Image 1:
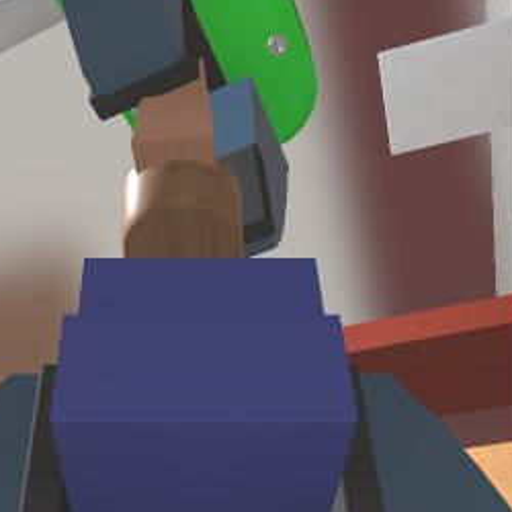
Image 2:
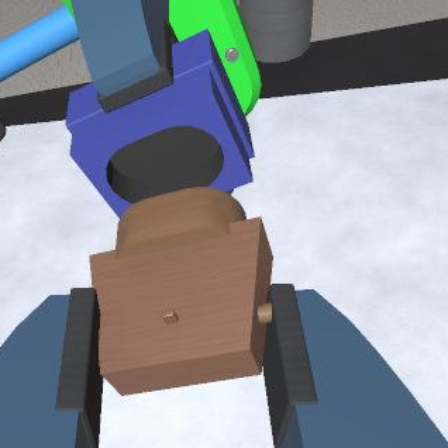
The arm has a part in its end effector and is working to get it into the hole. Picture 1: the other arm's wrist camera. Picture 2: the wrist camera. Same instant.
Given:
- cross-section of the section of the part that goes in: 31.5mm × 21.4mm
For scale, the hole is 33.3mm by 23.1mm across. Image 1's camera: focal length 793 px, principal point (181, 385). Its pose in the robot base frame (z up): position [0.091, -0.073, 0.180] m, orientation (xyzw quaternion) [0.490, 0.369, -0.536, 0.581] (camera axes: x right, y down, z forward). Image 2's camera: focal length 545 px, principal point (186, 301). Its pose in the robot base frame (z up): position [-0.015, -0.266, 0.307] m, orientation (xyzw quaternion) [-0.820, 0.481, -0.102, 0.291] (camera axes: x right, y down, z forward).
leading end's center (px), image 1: (184, 270)
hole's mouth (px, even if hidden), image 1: (197, 358)
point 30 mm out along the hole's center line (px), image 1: (195, 230)
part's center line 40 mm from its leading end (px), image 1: (184, 130)
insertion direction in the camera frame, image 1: [0.00, 0.78, -0.63]
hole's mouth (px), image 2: (164, 168)
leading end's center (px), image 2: (181, 223)
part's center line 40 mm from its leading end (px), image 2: (181, 368)
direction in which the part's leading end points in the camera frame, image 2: [0.00, -0.81, 0.58]
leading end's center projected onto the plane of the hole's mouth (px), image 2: (177, 157)
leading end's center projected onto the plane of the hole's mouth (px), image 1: (185, 378)
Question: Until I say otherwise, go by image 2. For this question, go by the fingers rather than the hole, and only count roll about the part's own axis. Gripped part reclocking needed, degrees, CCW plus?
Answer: -19°
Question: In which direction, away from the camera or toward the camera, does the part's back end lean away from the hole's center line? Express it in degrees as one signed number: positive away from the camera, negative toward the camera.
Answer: 1
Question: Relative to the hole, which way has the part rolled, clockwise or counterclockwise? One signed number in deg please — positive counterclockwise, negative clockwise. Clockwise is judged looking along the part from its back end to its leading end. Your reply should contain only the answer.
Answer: -6
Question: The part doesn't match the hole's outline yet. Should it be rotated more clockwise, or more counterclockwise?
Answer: It should be rotated more counterclockwise.
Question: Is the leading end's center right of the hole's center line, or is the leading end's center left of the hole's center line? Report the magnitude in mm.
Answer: right, 3.6 mm
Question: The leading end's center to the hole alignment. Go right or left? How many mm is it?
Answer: left, 3.6 mm
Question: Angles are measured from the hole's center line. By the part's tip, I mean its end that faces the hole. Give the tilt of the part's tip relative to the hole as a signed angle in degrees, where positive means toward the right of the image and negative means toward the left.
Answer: +3°
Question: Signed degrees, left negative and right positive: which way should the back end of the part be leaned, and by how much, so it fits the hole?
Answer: +3°
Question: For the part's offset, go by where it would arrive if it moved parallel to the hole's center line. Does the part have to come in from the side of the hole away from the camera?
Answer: No
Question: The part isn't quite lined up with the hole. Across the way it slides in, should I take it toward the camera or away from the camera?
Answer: away
